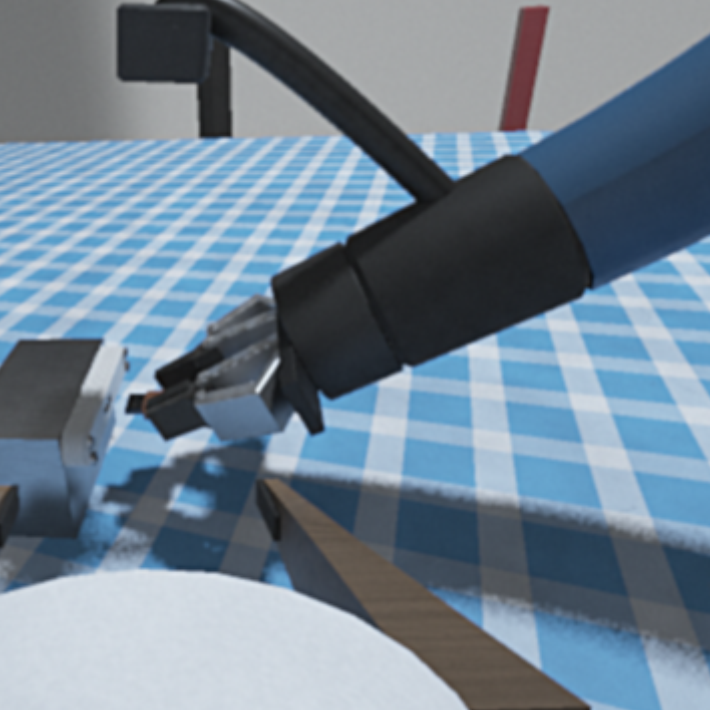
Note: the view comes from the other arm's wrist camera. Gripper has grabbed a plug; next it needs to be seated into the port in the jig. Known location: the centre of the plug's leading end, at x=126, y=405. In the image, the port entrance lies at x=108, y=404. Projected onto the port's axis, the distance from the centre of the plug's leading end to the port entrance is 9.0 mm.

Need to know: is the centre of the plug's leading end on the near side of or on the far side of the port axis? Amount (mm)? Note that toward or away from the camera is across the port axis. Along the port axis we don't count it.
Unclear from this view: somewhere between 7.0 mm to the near side and 11.0 mm to the far side. A closer look or another angle would help.
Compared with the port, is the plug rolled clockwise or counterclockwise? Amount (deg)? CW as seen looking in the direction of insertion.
Hard to tell from this view: probably between 4° clockwise and 28° counterclockwise. A closer look or another angle would help.
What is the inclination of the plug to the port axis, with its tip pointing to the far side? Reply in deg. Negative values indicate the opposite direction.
-1
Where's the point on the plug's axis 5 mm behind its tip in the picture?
x=137, y=405
